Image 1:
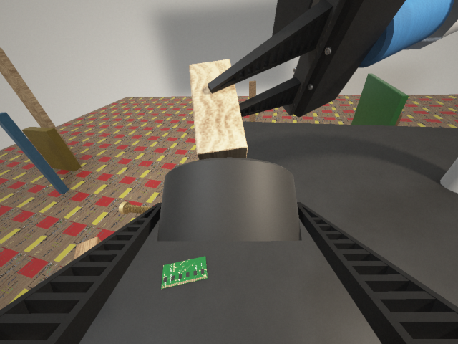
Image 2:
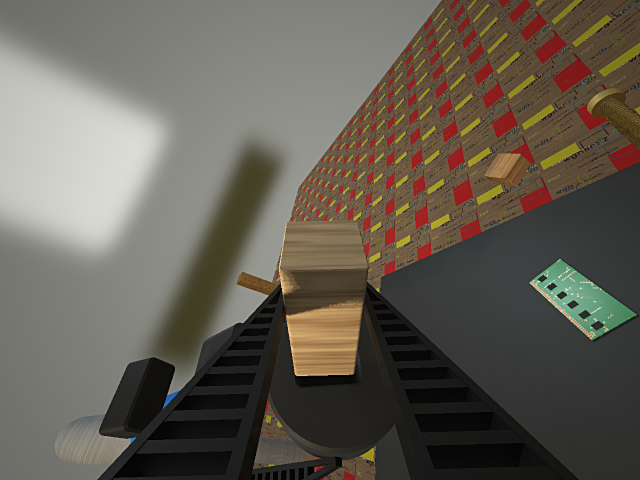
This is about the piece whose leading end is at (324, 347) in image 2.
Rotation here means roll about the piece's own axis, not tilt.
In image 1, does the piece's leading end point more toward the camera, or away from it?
toward
